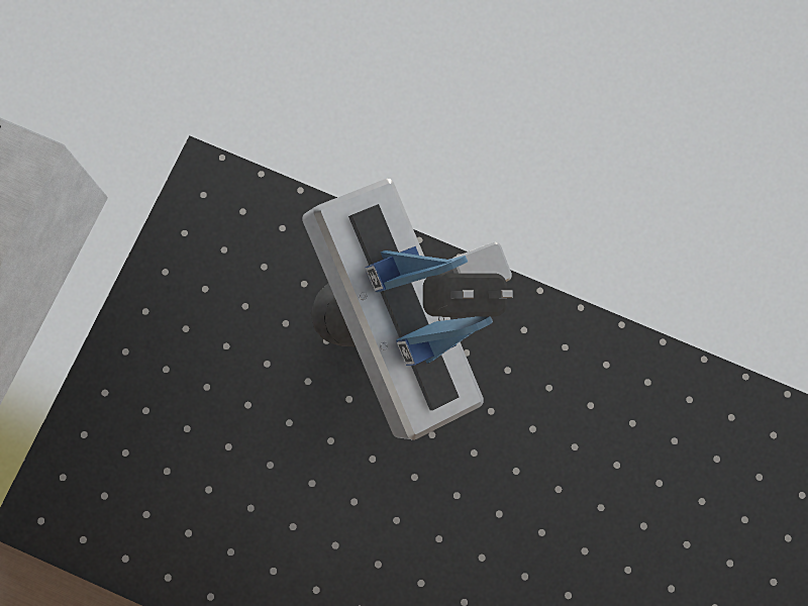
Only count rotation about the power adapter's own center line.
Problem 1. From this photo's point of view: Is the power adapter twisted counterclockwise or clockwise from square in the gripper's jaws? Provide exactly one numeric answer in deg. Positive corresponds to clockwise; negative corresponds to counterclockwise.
22.3
